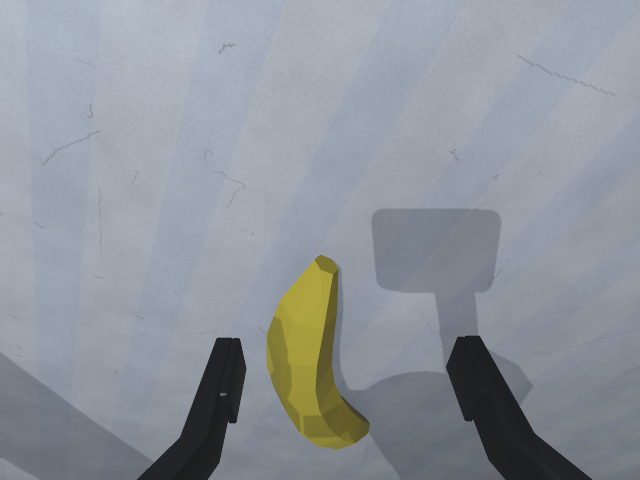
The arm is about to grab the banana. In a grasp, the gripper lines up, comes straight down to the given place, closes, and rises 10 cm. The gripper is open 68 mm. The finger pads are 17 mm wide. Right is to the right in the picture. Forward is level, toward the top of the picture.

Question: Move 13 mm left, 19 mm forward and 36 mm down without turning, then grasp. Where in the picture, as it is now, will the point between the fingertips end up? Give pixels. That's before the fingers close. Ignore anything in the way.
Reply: (308, 241)

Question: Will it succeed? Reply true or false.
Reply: false

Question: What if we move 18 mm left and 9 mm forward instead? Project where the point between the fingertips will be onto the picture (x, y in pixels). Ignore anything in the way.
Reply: (292, 336)

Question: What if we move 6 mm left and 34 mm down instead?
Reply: (325, 280)

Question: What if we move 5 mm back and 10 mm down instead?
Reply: (344, 336)

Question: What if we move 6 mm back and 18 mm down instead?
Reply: (343, 320)
